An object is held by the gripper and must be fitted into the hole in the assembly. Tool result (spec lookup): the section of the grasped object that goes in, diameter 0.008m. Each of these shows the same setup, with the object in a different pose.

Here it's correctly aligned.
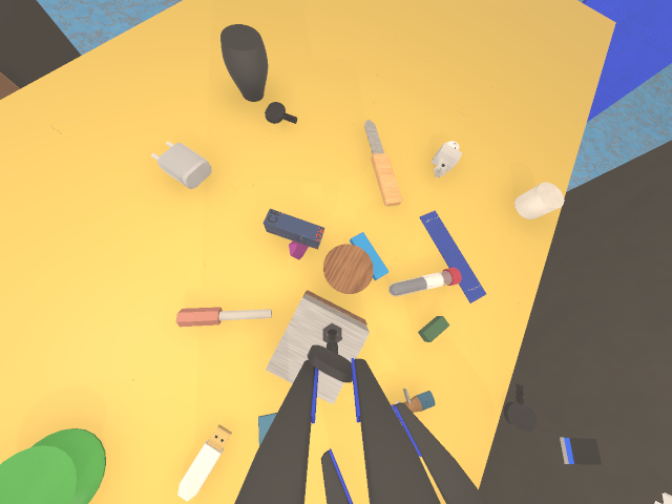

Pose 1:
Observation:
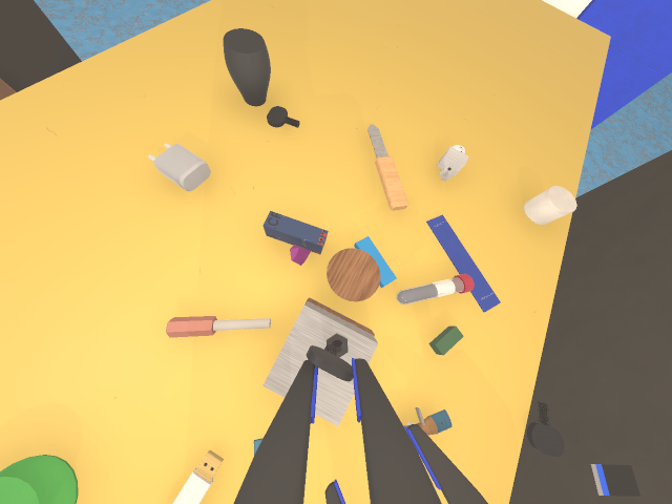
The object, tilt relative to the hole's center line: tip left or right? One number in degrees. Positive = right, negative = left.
-2
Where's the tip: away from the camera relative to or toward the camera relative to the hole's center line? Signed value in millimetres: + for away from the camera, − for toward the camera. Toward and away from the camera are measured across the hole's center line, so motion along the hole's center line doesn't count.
1.1
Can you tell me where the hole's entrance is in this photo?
[337, 346]
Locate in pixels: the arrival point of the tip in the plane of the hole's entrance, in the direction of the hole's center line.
[330, 347]

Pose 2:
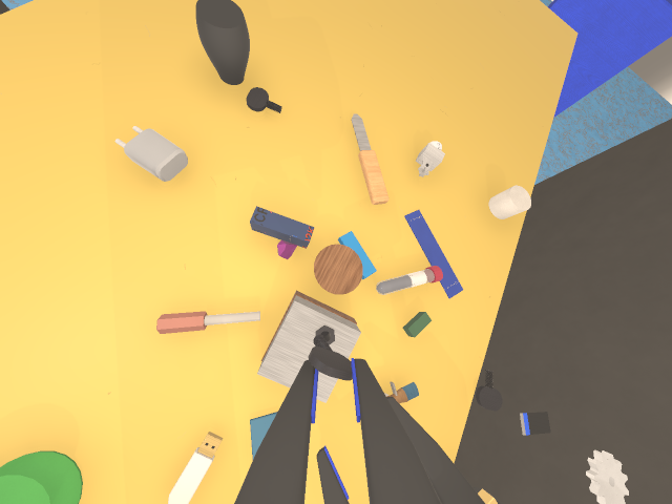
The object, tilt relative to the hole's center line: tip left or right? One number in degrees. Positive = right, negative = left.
-14
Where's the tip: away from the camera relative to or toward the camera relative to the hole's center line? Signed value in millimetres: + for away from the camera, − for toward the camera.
-8.9
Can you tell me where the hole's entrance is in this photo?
[325, 336]
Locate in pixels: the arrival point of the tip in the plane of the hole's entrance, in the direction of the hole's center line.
[317, 327]

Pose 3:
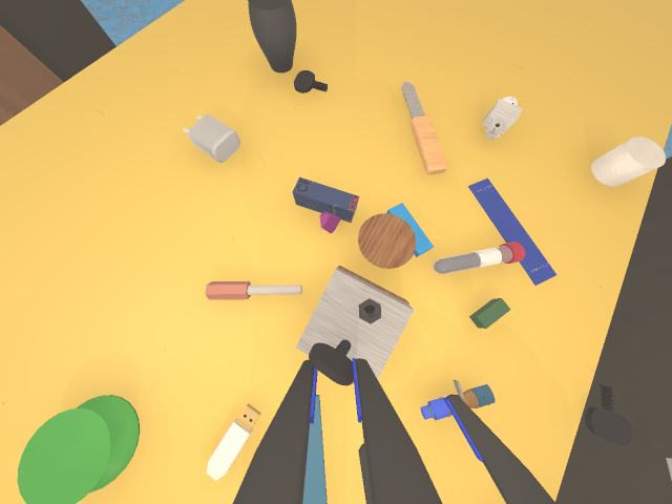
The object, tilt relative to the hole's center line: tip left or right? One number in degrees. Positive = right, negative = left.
12
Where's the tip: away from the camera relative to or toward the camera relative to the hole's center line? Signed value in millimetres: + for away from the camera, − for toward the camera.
24.3
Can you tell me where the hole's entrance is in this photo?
[370, 311]
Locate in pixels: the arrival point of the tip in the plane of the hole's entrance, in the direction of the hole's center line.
[345, 344]

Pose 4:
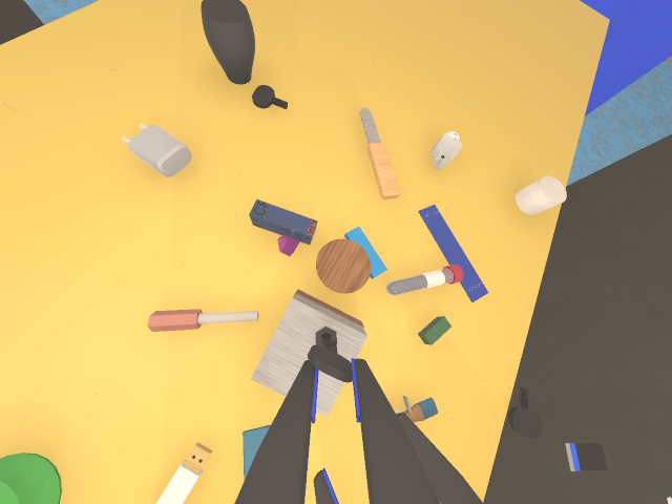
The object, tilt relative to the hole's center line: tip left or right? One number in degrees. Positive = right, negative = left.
0
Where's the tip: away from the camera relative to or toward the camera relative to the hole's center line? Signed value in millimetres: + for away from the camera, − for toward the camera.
3.2
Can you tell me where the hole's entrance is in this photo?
[326, 339]
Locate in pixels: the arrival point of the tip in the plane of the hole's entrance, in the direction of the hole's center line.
[330, 343]

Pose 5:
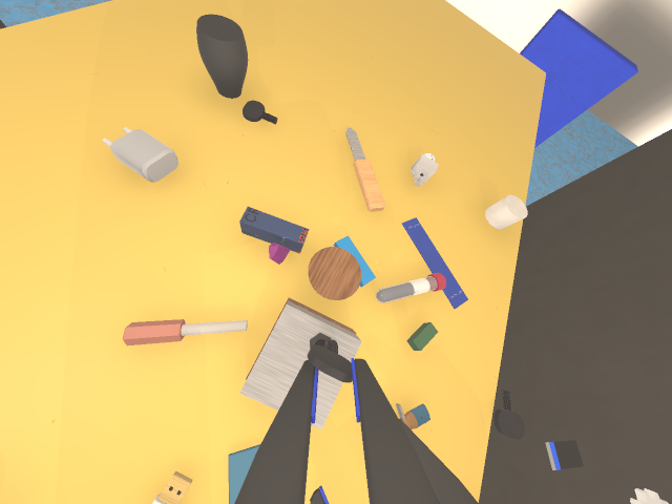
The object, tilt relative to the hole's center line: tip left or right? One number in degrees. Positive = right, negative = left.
9
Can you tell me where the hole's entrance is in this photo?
[320, 345]
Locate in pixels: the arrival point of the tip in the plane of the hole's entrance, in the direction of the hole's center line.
[332, 344]

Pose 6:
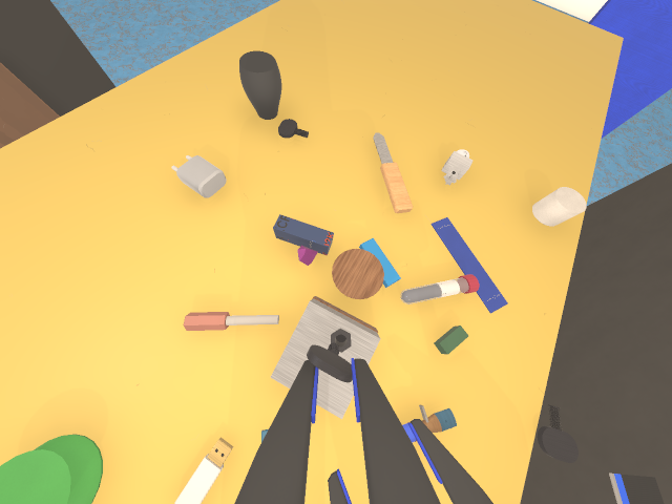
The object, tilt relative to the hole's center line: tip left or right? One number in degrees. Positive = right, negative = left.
0
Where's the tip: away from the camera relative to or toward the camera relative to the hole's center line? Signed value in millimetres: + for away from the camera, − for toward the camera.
2.9
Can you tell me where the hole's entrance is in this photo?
[340, 340]
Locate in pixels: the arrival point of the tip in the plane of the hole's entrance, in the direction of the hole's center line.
[334, 343]
